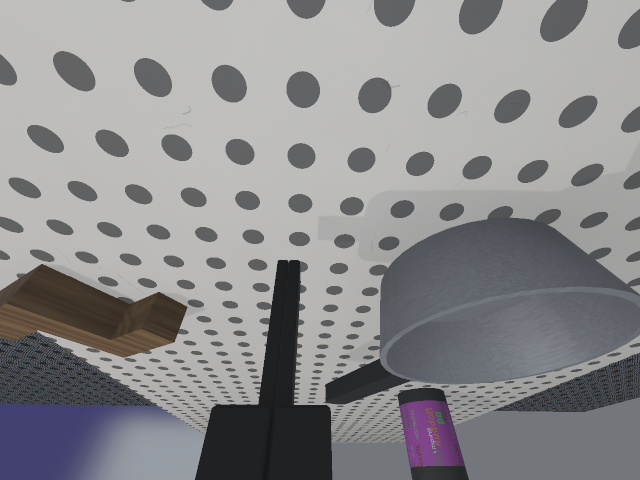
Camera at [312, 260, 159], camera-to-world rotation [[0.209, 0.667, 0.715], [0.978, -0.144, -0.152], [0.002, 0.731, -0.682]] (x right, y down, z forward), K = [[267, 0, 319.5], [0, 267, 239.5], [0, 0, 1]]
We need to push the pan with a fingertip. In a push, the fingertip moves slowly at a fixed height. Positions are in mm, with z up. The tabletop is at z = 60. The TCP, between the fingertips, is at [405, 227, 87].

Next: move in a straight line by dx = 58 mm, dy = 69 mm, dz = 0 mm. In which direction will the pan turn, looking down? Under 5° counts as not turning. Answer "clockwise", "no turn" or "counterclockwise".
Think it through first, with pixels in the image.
The push goes from [289, 270] to [436, 314].
In the image, it goes mostly right.
The center of mass is at [464, 308]. Projected to the push's height, it's at [471, 324].
The push's line passes through the center of mass.
Pushing right, through the center of mass, slides it with almost no turn.
Answer: no turn

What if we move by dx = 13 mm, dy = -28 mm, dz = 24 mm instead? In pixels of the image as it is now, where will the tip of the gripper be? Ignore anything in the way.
[232, 339]

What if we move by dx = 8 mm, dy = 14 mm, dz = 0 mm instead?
[324, 276]

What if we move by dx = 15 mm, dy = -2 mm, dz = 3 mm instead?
[294, 294]

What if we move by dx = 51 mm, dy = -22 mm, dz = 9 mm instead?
[278, 339]

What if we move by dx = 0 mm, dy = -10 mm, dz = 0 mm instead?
[268, 272]
